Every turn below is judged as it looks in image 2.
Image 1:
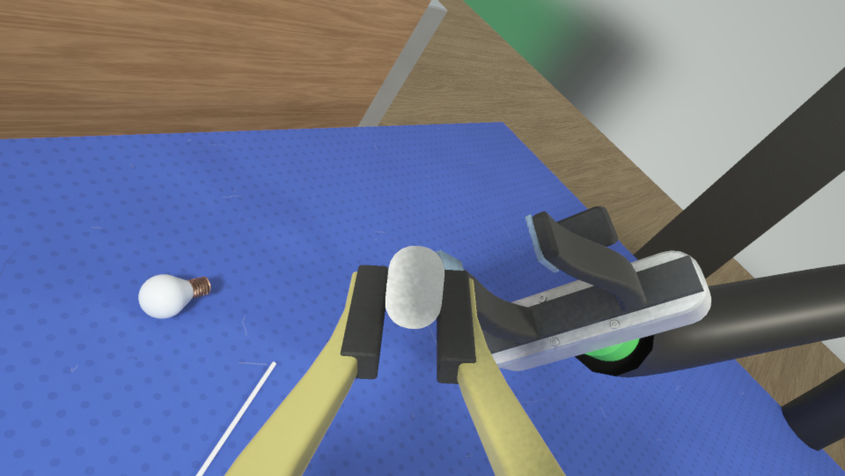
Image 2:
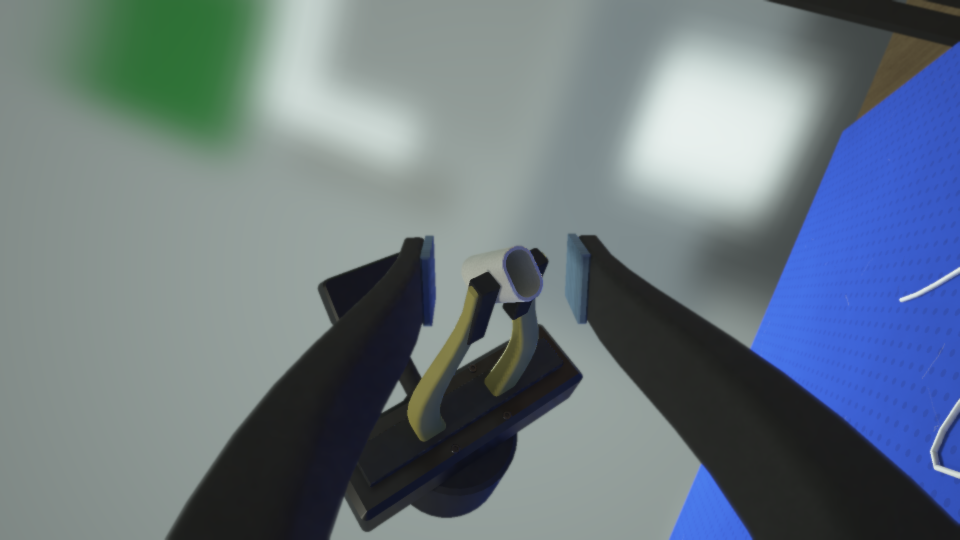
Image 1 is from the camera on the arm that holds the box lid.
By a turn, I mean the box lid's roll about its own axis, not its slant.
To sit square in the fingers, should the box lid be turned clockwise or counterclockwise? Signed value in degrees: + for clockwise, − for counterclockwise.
+2
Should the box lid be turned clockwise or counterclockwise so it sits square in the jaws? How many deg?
clockwise, 2 degrees
